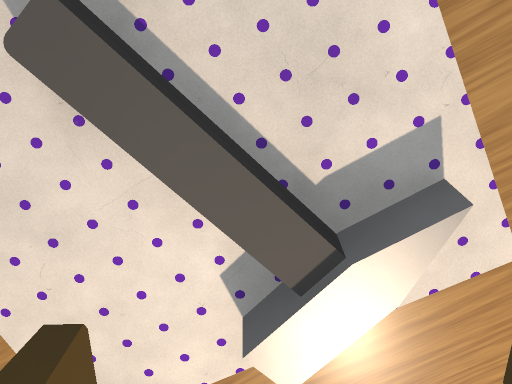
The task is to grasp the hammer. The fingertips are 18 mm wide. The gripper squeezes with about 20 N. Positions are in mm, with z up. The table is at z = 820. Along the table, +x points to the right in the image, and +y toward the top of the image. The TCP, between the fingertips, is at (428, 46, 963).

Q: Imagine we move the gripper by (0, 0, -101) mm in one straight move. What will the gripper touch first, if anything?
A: Nothing
